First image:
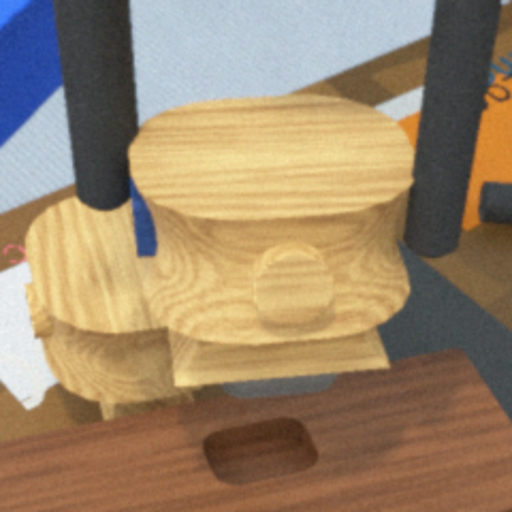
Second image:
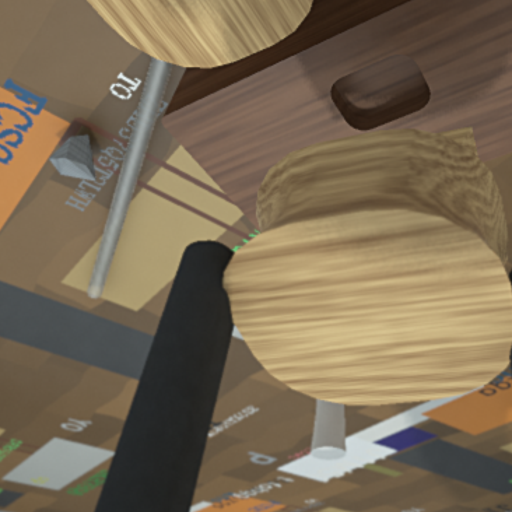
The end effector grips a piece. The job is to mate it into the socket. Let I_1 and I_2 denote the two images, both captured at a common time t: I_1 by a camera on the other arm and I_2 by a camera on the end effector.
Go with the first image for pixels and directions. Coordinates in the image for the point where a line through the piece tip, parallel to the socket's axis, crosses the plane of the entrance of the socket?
(273, 463)

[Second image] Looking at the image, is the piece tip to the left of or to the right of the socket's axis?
right

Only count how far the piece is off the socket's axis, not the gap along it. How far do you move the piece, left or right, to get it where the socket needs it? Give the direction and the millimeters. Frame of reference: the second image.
3.6 mm left

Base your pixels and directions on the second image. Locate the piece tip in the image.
(391, 172)

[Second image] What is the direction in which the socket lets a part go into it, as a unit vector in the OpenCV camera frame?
[0.03, -0.73, 0.69]

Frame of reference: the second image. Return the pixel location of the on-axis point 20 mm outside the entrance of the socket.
(378, 138)

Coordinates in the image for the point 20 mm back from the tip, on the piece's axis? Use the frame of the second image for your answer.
(384, 222)

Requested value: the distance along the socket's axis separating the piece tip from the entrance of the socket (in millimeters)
28.8

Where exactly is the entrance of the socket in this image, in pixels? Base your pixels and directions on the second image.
(380, 94)

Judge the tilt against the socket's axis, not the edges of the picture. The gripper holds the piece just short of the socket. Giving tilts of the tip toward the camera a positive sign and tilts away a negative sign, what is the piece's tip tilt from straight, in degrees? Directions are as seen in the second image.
-6°

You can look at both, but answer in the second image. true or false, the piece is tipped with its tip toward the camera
false

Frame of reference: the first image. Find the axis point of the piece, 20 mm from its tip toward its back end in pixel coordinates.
(274, 290)

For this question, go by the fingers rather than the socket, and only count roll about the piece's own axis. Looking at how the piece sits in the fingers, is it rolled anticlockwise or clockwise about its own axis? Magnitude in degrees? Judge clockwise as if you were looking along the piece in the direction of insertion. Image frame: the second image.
18° anticlockwise

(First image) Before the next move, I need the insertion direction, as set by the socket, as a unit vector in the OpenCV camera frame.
[-0.06, 0.66, 0.75]

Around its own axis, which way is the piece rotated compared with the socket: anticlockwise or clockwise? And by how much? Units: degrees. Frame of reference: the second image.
11° clockwise

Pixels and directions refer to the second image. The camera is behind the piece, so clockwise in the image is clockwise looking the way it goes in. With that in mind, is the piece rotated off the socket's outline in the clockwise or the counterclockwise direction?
It's rotated off in the clockwise direction.

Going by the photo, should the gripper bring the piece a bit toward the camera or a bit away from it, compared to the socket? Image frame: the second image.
A bit toward the camera, 3.6 mm.

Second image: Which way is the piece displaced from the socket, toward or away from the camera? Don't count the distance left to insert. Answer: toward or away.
away

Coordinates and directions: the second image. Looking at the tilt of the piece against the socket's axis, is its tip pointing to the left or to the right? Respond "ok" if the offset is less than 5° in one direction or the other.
ok

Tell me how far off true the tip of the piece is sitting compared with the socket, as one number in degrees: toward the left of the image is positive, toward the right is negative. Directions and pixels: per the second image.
-3°

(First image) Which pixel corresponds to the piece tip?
(276, 371)

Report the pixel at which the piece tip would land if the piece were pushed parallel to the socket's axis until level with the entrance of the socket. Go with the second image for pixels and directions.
(393, 106)

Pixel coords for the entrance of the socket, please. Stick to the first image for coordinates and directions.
(260, 450)
